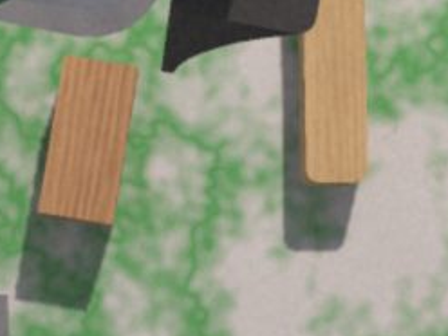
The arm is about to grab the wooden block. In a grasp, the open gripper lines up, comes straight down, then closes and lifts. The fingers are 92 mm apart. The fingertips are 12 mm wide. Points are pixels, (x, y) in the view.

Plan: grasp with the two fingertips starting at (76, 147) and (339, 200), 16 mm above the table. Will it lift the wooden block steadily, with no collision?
No.
